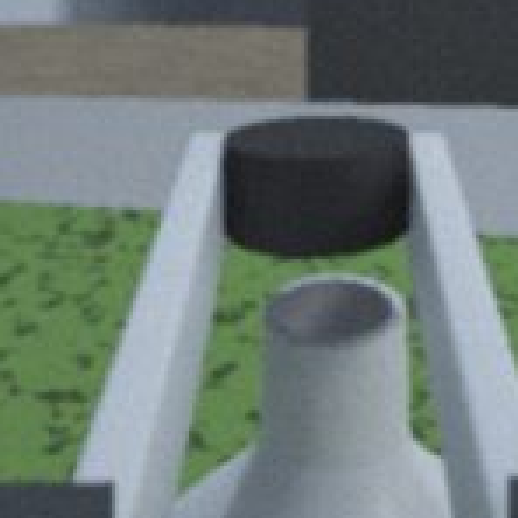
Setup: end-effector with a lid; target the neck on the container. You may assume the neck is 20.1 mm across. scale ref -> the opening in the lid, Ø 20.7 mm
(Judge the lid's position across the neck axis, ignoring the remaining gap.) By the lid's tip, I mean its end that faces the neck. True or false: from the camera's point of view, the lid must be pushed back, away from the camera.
True
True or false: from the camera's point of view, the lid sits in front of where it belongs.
True
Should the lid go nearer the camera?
No
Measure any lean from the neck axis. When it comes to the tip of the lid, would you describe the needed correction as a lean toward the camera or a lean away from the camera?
Away
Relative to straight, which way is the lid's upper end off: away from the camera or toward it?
Its upper end is off away from the camera.
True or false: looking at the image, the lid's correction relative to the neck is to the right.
True
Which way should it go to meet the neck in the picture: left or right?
Right
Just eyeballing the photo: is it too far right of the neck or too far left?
It's too far left.
